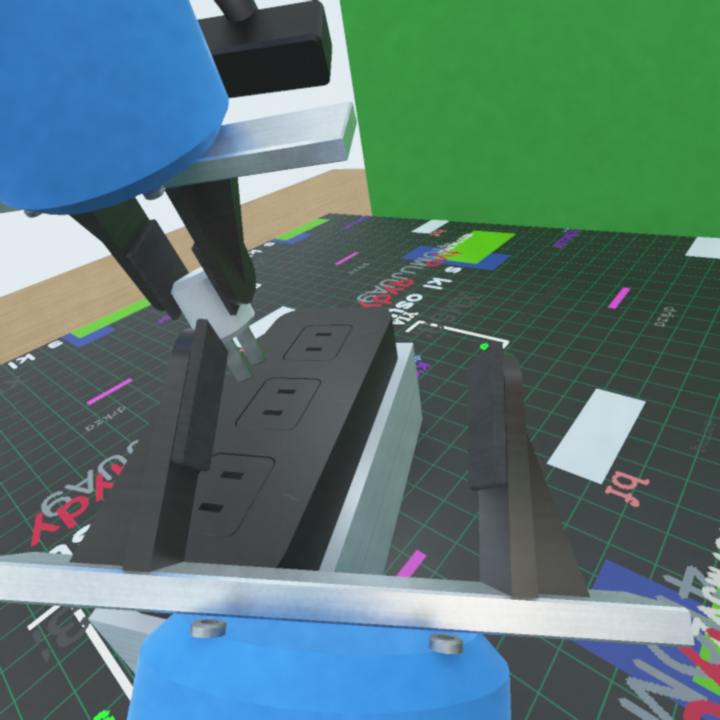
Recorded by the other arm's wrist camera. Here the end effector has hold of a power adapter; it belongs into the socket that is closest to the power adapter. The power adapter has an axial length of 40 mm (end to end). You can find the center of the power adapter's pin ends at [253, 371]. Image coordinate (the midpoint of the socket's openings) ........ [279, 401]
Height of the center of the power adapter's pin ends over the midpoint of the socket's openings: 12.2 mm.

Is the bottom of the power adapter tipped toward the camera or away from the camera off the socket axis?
Toward

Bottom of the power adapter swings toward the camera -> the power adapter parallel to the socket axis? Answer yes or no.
No

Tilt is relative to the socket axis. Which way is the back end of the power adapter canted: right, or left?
It's canted left.

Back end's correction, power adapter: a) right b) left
a

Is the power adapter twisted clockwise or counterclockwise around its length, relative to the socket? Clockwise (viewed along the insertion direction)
Counterclockwise

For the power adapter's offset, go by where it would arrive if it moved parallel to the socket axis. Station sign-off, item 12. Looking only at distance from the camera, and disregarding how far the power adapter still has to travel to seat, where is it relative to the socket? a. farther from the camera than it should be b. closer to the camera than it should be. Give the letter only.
a

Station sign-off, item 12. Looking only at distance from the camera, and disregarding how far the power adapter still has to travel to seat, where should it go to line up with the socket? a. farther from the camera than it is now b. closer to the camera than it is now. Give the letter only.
b

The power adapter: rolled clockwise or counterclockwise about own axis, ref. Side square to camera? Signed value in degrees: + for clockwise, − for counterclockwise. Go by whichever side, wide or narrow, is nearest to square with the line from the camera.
35

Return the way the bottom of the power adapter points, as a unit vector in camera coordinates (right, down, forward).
[0.39, 0.84, 0.38]

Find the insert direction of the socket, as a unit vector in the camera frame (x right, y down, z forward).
[0.17, 0.83, 0.53]

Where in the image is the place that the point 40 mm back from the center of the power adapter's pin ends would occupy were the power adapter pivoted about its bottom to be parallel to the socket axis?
[218, 269]

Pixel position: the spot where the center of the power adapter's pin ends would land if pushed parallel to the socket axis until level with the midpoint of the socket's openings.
[262, 397]
